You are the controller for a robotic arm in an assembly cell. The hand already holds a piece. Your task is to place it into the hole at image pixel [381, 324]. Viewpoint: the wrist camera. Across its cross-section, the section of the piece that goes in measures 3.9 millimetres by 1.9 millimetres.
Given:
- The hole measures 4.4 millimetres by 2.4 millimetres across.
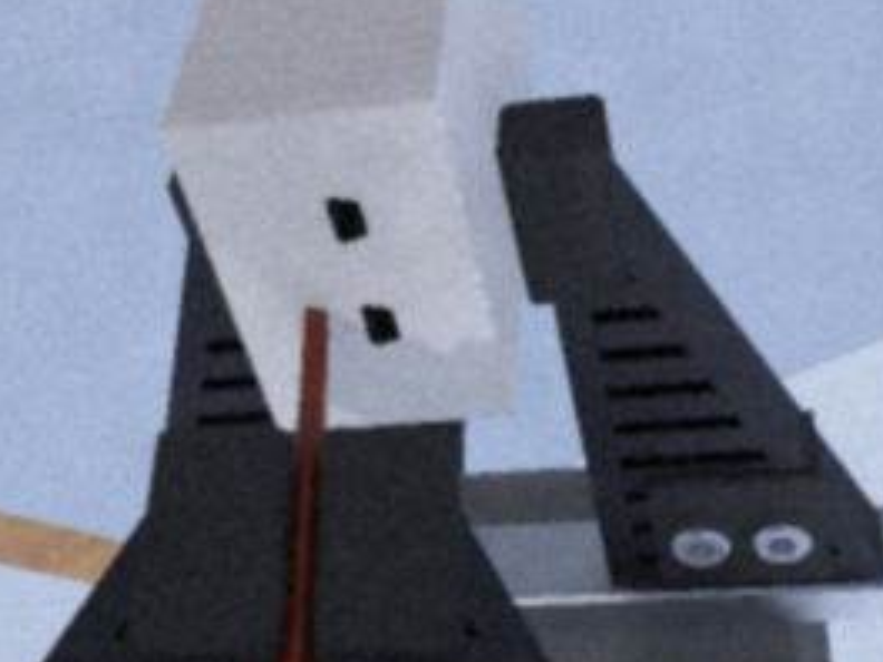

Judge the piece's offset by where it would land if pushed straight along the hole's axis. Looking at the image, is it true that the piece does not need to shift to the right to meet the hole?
No

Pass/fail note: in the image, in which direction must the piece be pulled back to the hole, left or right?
Right

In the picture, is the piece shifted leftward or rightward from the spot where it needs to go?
It's shifted leftward.

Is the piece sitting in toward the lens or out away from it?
out

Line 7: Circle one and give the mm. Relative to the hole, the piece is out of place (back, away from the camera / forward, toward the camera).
Back, away from the camera, 0.7 mm

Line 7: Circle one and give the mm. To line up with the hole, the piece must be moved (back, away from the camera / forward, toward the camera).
Forward, toward the camera, 0.7 mm

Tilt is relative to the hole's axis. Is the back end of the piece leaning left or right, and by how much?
Right, 5.3°

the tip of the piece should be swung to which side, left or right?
right

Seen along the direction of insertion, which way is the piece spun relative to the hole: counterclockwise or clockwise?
It's spun clockwise.

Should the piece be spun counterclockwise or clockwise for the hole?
Counterclockwise

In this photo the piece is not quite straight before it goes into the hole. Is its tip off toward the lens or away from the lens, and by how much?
Away from the lens, 5.3°

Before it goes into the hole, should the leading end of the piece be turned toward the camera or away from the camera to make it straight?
toward

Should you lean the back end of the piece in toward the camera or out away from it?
away
